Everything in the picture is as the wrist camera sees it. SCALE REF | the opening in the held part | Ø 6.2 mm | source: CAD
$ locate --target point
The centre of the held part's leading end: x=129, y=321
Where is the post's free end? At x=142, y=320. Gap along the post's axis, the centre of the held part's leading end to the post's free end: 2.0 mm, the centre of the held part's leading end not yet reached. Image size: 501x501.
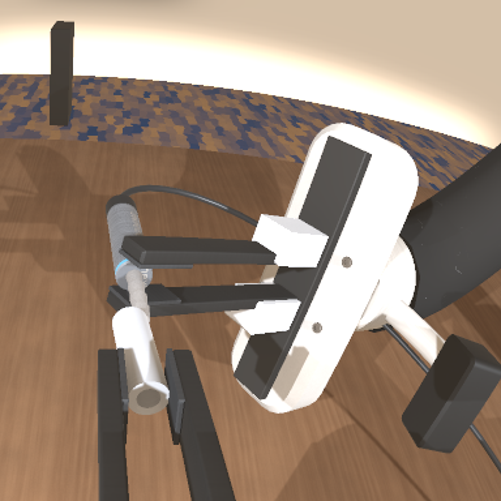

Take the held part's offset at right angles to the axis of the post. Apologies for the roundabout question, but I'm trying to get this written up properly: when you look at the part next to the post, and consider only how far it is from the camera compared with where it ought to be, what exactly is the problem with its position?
It's too close to the camera

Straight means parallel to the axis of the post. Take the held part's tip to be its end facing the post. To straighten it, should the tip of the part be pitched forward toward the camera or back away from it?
The tip should be pitched forward toward the camera.

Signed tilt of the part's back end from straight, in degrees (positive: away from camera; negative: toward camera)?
-4°

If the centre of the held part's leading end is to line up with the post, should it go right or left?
right

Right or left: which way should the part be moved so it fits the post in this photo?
right
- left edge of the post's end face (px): x=135, y=322
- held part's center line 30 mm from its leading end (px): x=144, y=382
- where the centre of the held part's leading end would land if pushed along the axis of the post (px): x=129, y=317
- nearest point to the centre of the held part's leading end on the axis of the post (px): x=143, y=324
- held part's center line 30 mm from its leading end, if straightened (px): x=139, y=389
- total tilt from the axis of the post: 5°
